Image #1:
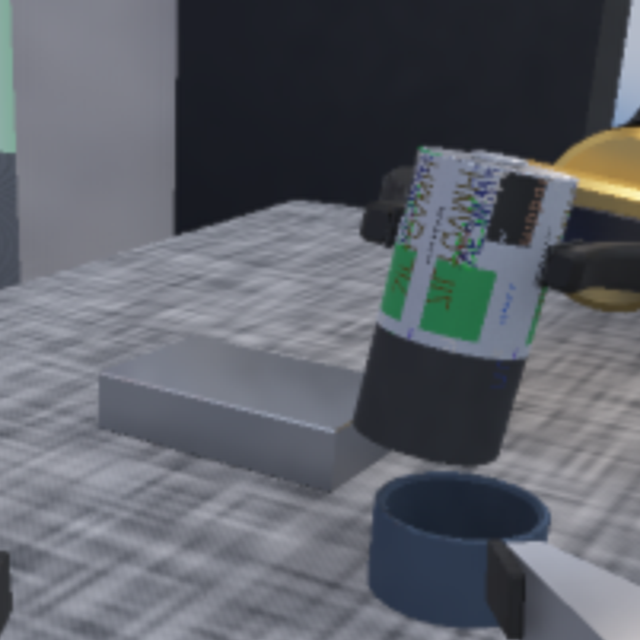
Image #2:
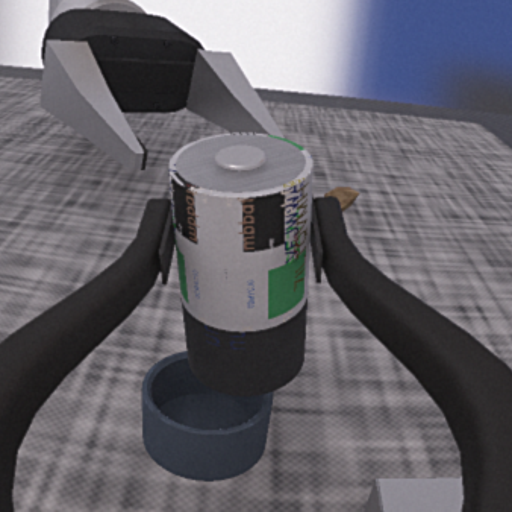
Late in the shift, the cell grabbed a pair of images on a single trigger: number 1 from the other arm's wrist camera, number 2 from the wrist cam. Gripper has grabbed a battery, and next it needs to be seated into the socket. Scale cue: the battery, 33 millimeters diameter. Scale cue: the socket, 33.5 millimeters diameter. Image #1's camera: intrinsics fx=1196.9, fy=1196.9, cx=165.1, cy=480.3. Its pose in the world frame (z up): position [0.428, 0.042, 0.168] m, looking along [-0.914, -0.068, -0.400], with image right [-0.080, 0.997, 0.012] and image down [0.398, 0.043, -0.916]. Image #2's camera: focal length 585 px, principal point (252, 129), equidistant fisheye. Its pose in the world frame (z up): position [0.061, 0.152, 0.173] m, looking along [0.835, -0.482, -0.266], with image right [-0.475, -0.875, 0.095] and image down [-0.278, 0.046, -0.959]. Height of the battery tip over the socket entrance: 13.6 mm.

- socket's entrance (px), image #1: (461, 504)
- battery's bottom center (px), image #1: (424, 439)
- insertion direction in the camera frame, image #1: [-0.01, 0.92, 0.40]
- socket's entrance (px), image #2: (208, 387)
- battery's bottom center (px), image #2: (246, 354)
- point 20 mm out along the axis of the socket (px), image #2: (212, 334)
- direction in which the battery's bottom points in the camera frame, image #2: [0.01, 0.92, 0.39]
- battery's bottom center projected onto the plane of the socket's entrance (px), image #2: (242, 389)
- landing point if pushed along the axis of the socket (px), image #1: (418, 494)
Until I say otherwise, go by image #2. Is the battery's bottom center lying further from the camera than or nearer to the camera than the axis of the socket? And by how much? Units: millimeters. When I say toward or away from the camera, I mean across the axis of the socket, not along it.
further, 0.7 mm
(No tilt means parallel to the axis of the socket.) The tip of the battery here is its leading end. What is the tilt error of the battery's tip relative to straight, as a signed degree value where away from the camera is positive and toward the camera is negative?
+8°
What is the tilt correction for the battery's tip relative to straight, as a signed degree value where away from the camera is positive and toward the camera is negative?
-8°
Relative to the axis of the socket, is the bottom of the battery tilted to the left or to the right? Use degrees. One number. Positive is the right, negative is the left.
+6
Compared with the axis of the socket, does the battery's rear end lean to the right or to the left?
left
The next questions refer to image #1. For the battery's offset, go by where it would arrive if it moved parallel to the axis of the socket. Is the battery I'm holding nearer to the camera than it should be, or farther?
It's farther than it should be.
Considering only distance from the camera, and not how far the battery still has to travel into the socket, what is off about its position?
It is too far from the camera
